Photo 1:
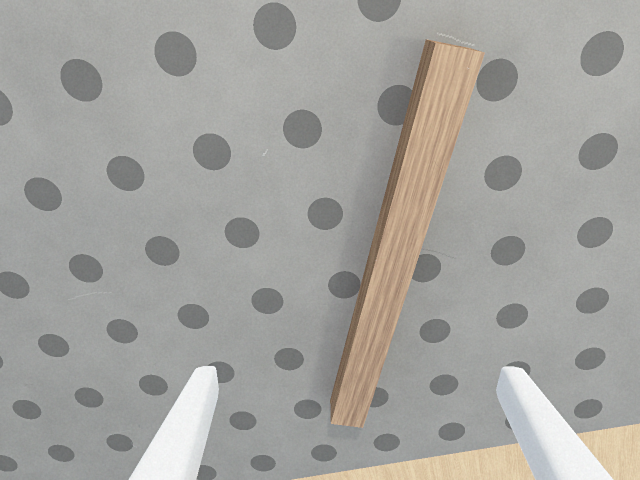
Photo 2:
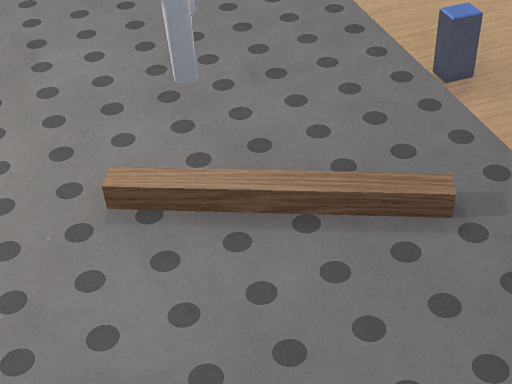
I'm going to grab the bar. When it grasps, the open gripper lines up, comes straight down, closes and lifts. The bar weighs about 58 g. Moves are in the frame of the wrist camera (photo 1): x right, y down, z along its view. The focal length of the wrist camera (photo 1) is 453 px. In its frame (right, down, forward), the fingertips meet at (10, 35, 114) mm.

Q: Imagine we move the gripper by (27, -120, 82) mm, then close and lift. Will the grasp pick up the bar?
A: Yes.

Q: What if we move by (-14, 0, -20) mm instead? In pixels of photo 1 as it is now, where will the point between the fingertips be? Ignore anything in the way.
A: (298, 409)

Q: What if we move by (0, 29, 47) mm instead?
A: (347, 420)
